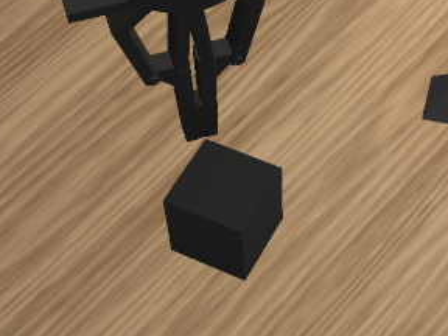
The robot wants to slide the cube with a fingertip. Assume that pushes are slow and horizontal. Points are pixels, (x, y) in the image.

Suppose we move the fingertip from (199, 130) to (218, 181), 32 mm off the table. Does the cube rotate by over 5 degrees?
No.
